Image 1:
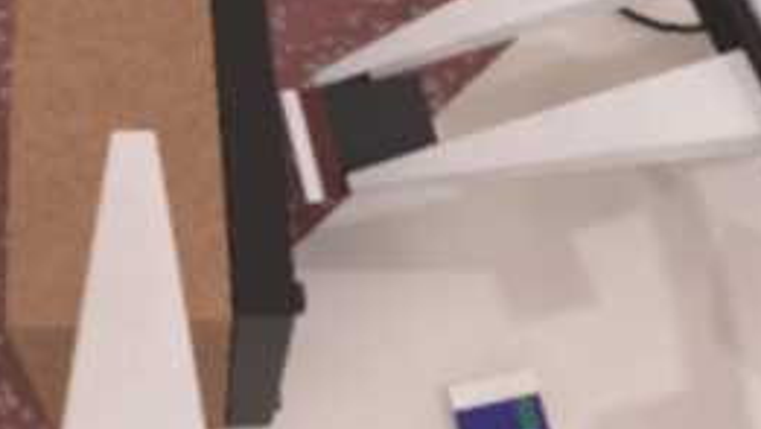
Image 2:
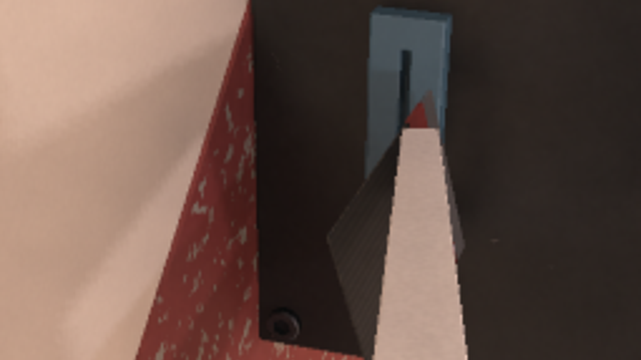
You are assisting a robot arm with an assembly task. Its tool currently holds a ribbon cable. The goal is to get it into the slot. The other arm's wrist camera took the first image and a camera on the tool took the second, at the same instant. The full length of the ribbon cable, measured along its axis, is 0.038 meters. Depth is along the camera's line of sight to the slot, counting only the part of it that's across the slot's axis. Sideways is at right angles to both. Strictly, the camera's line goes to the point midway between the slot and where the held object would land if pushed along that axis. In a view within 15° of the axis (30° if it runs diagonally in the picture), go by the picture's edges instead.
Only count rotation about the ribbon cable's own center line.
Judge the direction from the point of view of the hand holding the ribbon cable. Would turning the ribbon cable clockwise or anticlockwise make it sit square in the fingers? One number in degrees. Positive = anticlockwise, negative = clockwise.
-12
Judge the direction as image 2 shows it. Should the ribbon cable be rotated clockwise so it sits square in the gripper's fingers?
yes
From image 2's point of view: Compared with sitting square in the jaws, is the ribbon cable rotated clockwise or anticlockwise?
anticlockwise
